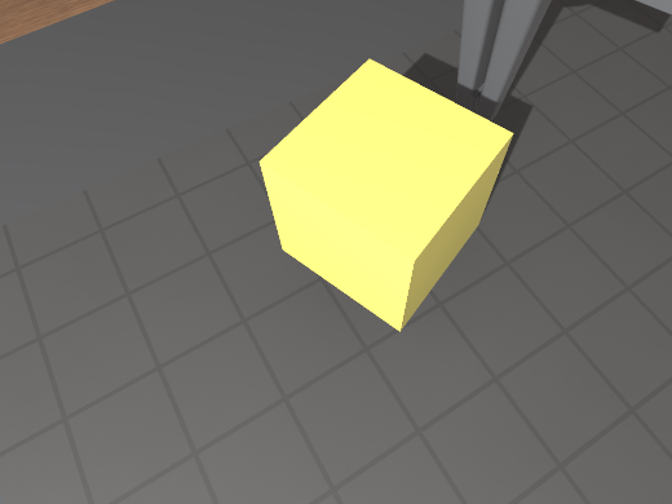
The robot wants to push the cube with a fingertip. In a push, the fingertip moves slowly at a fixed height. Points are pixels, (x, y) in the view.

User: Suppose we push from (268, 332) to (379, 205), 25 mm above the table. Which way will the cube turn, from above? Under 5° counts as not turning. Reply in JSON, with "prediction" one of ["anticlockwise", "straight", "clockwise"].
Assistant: {"prediction": "straight"}
